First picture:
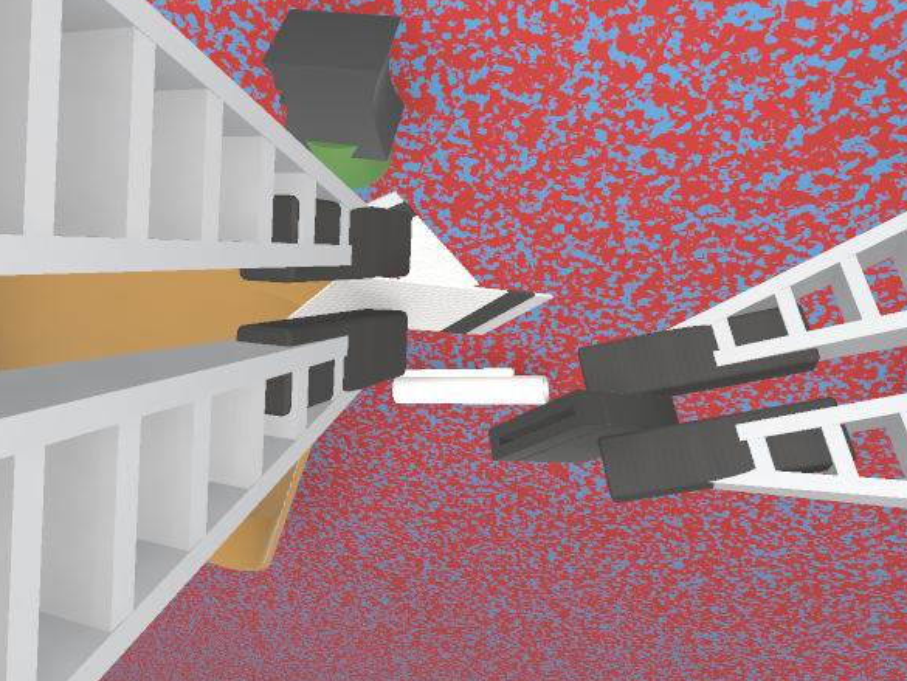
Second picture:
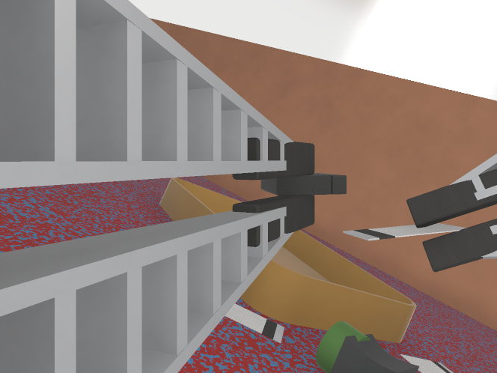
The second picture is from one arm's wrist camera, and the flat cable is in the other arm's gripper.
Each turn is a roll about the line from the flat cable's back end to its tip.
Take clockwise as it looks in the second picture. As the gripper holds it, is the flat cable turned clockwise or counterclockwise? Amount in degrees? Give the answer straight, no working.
Clockwise, 25 deg
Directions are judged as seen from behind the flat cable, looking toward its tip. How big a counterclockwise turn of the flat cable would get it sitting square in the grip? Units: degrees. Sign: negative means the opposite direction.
-25
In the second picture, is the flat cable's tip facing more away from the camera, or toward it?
Toward
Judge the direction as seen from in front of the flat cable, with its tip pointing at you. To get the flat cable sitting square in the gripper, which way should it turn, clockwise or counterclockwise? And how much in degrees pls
Counterclockwise, 25 deg
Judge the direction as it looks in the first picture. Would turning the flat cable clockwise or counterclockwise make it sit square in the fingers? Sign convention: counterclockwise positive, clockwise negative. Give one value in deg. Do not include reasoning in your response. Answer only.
-25
